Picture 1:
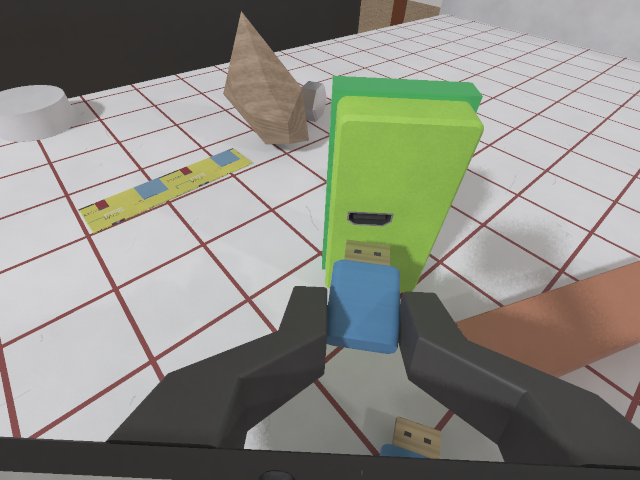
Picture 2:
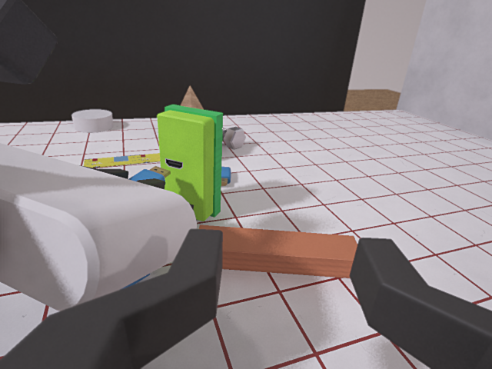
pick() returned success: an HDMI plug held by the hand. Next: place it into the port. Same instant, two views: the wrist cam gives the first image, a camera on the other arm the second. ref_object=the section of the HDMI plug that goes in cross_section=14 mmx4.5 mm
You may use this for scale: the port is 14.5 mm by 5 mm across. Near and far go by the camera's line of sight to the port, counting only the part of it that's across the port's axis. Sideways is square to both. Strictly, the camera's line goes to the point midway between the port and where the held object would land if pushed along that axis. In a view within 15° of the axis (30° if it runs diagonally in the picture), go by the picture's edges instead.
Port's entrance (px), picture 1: (369, 219)
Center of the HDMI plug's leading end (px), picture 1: (367, 245)
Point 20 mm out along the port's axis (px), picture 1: (374, 263)
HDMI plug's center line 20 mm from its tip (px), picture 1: (363, 302)
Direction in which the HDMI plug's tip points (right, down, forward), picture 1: [0.14, -0.81, 0.57]
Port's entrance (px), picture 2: (174, 164)
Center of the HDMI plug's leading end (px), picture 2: (163, 170)
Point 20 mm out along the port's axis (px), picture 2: (157, 173)
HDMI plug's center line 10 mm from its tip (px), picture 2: (153, 177)
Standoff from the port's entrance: 11 mm
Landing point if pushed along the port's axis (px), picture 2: (172, 165)
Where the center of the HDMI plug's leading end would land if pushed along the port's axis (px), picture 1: (365, 221)
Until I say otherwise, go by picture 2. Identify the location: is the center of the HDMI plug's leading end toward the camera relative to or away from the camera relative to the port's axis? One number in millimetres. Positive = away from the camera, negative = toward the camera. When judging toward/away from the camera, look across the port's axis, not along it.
2
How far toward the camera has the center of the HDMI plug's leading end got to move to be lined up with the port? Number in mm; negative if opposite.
2
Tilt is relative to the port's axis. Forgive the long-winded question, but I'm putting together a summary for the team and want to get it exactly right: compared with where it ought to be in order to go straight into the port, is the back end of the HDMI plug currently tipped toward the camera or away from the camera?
Away
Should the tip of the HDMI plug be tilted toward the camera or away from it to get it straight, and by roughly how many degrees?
Away from the camera, 9.7°
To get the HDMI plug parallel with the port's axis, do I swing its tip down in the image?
Yes
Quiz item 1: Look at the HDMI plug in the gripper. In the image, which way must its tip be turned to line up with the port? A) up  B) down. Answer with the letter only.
B
